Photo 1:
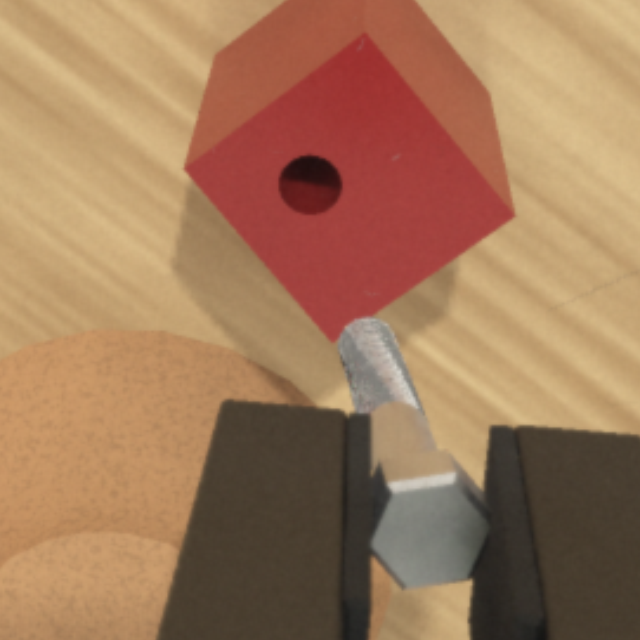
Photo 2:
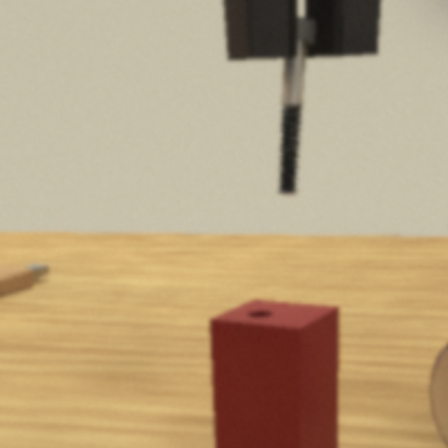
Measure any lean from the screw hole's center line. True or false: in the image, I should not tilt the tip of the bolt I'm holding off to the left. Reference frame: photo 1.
True
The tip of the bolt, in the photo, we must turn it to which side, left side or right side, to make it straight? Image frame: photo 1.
right
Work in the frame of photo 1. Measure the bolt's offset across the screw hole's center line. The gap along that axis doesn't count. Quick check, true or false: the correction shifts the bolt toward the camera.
True
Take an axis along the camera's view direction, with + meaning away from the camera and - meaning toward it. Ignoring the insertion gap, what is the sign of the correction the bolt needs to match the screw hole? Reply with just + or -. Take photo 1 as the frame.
-
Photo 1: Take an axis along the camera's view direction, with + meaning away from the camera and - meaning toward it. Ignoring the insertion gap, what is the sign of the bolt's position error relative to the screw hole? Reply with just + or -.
+
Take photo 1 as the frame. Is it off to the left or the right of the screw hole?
right
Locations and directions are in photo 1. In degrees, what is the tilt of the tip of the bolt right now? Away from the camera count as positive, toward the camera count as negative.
+5°
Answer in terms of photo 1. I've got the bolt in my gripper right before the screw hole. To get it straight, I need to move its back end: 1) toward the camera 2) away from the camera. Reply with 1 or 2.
2
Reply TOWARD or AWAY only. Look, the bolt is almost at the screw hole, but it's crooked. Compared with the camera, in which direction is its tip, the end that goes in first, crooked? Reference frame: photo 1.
AWAY
